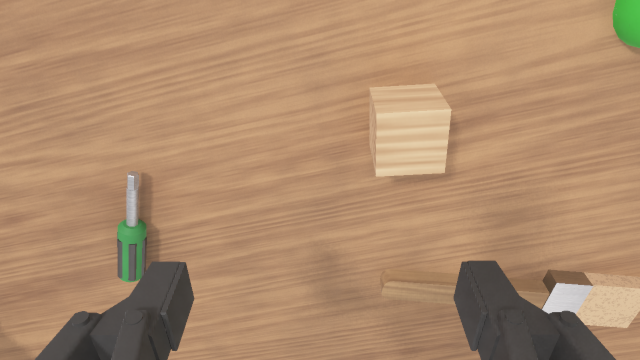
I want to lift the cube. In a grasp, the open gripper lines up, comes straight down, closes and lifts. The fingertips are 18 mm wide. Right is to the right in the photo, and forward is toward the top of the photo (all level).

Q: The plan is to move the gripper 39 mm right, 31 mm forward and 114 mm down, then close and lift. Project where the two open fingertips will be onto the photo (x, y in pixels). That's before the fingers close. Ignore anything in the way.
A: [311, 80] and [483, 79]

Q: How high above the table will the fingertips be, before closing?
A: 3 mm

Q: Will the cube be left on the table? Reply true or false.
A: false

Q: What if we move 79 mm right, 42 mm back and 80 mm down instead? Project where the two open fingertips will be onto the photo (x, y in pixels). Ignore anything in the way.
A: [383, 228] and [548, 228]

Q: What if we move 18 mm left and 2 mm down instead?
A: [139, 276] and [402, 276]
